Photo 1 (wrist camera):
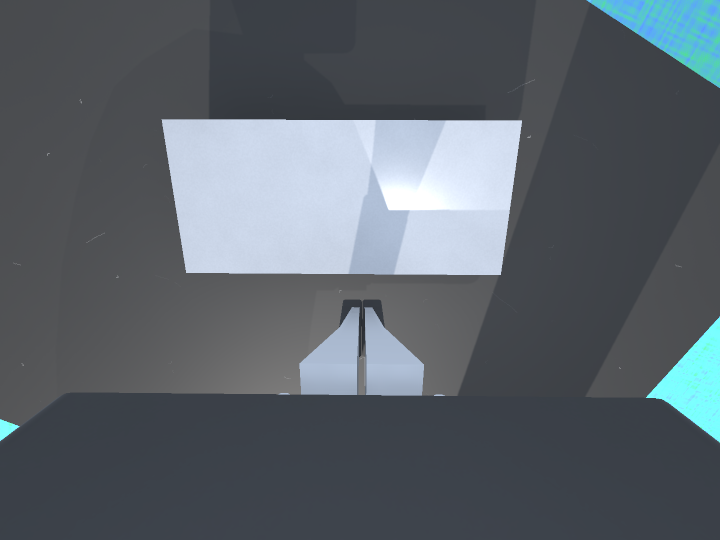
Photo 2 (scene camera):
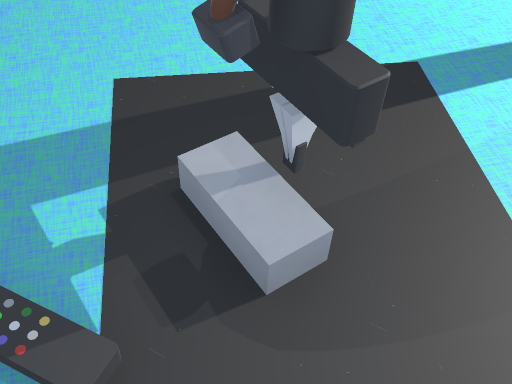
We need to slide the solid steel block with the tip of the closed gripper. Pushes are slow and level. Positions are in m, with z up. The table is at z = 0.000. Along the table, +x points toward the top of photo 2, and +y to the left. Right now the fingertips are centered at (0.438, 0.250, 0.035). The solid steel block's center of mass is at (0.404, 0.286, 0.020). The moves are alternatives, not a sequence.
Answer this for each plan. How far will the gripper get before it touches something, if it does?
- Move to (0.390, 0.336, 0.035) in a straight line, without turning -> About 0.013 m
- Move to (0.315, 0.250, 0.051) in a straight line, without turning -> About 0.024 m
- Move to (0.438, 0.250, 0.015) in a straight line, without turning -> All the way
